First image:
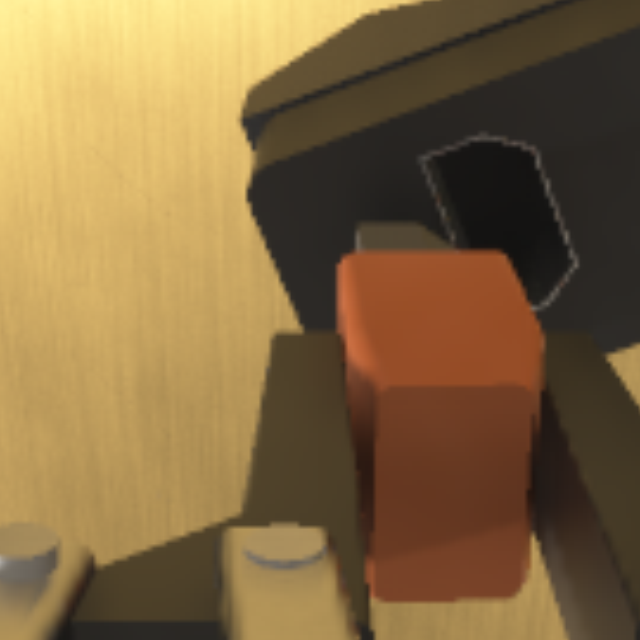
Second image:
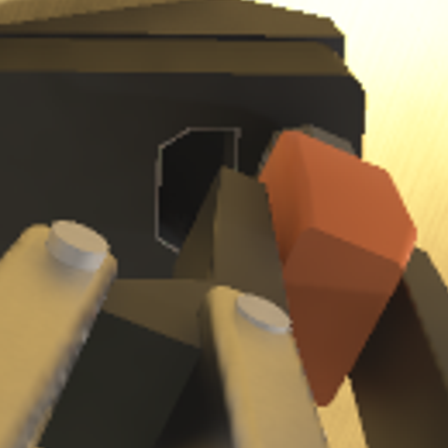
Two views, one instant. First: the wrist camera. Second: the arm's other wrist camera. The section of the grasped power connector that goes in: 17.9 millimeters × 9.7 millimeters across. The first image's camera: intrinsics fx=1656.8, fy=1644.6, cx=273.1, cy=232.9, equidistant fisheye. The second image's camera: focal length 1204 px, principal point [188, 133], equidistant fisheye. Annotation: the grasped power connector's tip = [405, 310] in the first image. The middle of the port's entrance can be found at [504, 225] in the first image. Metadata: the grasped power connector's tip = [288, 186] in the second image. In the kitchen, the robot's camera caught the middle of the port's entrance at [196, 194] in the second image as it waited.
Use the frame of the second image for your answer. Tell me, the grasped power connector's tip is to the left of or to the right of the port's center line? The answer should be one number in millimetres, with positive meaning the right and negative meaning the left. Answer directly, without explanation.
12.2
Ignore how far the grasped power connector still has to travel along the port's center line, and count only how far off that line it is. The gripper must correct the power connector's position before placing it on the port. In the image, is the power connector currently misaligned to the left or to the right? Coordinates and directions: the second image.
To the right
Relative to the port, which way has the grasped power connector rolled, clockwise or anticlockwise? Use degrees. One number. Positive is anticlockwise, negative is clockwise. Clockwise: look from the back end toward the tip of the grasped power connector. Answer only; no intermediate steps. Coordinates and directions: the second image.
-22
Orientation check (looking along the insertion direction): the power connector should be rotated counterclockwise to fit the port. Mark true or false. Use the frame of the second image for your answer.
True
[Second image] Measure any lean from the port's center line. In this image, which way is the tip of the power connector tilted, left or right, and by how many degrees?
Right, 4 degrees
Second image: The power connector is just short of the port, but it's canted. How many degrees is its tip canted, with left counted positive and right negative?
-4°
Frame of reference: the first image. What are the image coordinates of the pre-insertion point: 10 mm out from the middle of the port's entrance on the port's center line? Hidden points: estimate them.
[513, 257]
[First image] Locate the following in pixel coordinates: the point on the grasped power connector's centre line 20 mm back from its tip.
[424, 386]
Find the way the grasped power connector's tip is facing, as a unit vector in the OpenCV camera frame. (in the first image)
[-0.01, -0.29, 0.96]
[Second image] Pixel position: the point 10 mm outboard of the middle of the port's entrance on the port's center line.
[201, 219]
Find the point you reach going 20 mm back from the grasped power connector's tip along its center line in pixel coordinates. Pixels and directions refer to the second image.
[300, 241]
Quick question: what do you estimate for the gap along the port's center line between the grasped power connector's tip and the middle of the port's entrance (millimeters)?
5.2 mm
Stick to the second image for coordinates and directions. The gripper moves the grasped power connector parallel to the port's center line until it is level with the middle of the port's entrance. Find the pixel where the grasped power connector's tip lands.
[283, 173]
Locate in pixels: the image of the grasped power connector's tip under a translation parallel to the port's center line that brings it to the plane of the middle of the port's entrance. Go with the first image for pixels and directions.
[403, 292]
